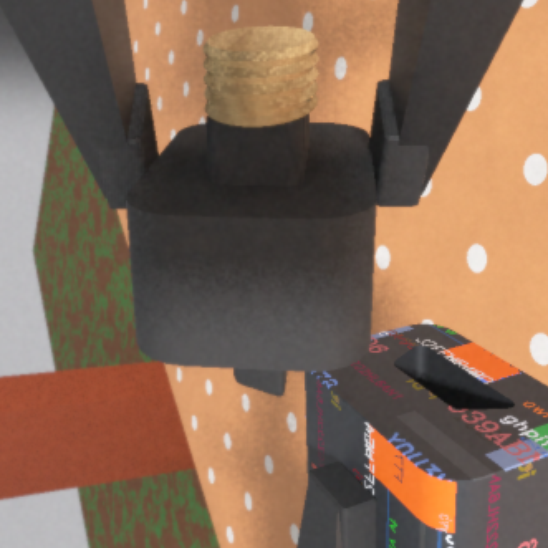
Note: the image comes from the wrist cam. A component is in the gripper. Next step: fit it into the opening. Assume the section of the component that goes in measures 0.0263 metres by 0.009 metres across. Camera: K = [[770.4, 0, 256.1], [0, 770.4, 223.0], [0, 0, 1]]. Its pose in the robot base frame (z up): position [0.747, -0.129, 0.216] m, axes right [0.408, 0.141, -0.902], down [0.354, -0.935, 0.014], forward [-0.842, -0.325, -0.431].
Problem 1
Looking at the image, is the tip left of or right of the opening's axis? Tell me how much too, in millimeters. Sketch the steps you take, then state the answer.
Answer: Tip at (264, 356), opening at (444, 378)
Gap along the axis ≈ 10.1 mm
Pushed straight in, it lands at (267, 406)
Its miss has a component of 177.6 px left
Scale that way ≈ 5.4 px/mm
Offset = 177.6 / 5.4 = 32.9 mm
So: left, 32.9 mm

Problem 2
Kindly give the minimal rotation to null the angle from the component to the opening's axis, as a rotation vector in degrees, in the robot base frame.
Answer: [0, -1, 4]

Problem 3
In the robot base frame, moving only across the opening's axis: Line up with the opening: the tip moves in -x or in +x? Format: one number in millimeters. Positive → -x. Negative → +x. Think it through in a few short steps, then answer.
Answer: Move right ≈ 32.9 mm, along [0.51, 0.19, -0.84]
Move away from the camera ≈ 11.6 mm, along [-0.85, -0.01, -0.52]
x: 32.9 × 0.51 + 11.6 × -0.85 = 6.9 mm
So: -6.9

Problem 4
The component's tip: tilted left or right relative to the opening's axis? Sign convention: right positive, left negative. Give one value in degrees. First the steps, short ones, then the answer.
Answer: Tip at (264, 356)
50 mm back along its center line: (261, 75)
If it were straight, that would be at (251, 73)
The difference has a component of 12.2 px right
At about 6.29 px/mm, that's 12.2 / 6.29 = 1.9 mm
Its back end leans asin(1.9 / 50) = 2° that way, so its tip points left
So: -2

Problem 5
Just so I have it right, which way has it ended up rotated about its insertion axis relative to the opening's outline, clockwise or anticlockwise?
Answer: Clockwise

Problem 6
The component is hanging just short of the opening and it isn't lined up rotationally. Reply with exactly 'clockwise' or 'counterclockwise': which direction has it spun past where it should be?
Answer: clockwise

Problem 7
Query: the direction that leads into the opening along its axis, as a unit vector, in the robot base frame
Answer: [0.11, -0.98, -0.15]

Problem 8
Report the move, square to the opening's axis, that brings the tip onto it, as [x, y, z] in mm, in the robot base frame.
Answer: [6.9, 6.1, -33.7]

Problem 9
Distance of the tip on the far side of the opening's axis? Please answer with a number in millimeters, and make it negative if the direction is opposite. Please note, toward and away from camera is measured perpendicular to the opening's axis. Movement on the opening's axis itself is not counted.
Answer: -11.6

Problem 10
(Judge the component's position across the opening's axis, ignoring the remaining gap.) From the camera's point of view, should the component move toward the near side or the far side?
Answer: Toward the far side.

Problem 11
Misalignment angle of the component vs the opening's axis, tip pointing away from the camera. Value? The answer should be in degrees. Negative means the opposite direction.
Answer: 3

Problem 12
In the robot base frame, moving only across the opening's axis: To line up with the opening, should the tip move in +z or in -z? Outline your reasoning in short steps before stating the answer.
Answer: Move right ≈ 32.9 mm, along [0.51, 0.19, -0.84]
Move away from the camera ≈ 11.6 mm, along [-0.85, -0.01, -0.52]
z: 32.9 × -0.84 + 11.6 × -0.52 = -33.7 mm
So: -z

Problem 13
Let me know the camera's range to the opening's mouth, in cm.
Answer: 15.5 cm

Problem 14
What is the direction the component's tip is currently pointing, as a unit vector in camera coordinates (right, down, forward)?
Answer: [0.01, 0.94, 0.35]

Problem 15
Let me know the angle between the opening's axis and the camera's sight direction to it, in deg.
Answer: 62 deg

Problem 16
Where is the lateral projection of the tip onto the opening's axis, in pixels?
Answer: (446, 330)
